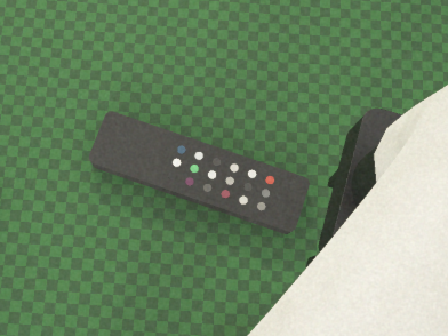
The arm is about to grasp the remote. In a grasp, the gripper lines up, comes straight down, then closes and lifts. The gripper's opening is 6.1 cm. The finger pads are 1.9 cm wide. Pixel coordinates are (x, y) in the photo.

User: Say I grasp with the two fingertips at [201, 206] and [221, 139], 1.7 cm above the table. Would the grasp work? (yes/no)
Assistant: yes
